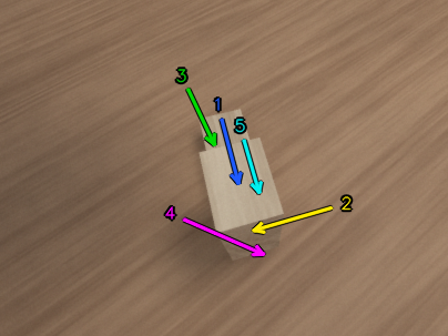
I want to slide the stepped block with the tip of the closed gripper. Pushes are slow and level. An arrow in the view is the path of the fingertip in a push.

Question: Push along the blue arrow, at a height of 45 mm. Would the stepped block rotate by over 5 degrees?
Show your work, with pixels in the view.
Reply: The push goes from [221, 119] to [238, 182].
In the view, it goes mostly down.
The center of mass is at [240, 190]. Projected to the push's height, it's at [237, 179].
The push's line passes through the center of mass.
Pushing down, through the center of mass, slides it with almost no turn.
Answer: No
